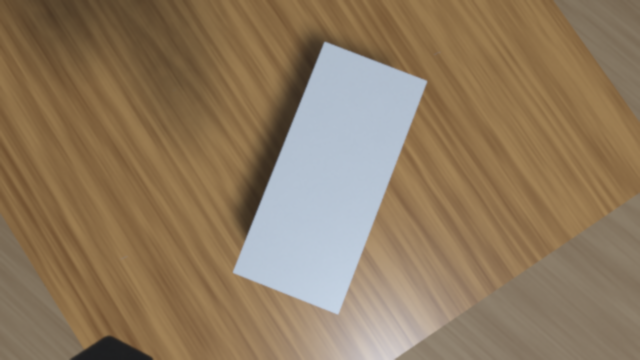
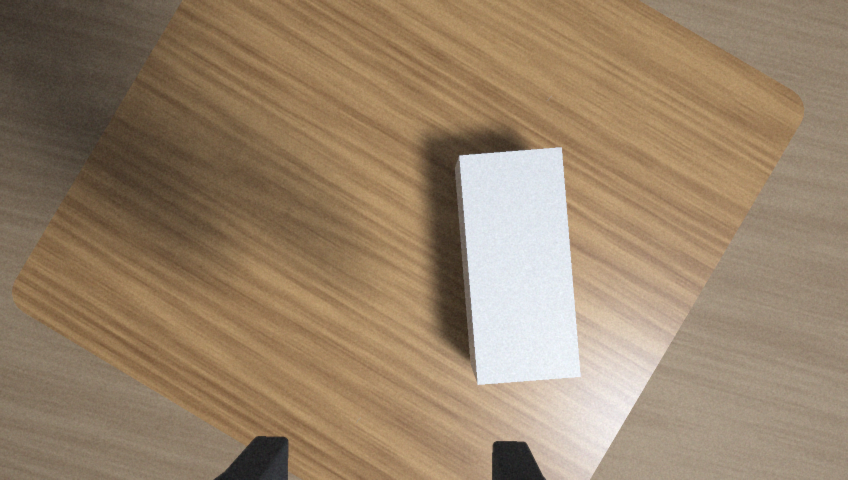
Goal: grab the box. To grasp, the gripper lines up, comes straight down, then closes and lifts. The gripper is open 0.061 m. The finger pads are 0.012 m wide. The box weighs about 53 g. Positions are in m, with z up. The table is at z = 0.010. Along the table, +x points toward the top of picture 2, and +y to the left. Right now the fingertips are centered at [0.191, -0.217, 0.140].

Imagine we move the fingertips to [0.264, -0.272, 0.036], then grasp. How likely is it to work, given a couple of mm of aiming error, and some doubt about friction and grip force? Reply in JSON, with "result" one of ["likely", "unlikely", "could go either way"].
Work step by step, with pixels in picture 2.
Open fingertips: [455, 229] and [577, 231]
Their height above the table: 0.026 m
Way in: clear.
The fingers overlap it by 0.014 m from their tips.
Width at the pads: 0.049 m
Once gripped, the pads press on it about 5° from head-on.
Weight: about 53 g
Center of mass: [512, 264], 0.017 m horizontally from the middle of where it's gripped
The pads can hold that.
Answer: {"result": "likely"}

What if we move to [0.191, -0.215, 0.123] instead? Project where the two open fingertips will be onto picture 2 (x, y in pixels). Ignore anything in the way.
[296, 441] and [480, 444]

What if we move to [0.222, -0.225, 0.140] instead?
[317, 360] and [520, 364]

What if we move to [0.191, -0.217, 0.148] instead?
[280, 474] and [495, 478]
